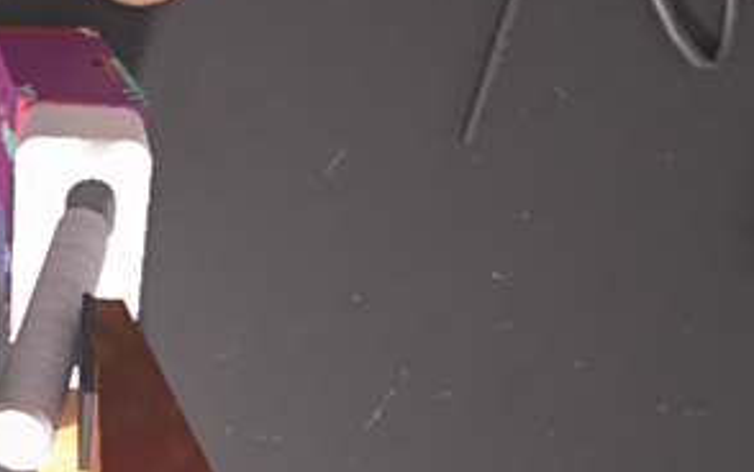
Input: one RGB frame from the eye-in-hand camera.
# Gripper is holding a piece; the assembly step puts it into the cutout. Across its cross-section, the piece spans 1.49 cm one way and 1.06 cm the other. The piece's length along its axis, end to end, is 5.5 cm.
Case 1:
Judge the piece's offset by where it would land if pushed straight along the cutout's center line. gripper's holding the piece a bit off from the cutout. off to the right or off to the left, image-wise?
to the left

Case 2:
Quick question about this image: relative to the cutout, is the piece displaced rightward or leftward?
It's displaced leftward.

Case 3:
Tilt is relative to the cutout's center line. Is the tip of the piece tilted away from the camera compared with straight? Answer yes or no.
no

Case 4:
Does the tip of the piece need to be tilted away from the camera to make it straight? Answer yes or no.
yes

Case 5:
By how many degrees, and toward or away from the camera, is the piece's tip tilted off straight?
11 degrees, toward the camera.

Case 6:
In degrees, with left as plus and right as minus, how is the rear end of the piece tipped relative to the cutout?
+12°

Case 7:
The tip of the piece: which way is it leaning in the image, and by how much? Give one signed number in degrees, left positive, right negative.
-12°

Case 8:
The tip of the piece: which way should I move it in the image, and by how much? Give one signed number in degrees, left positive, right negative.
12°
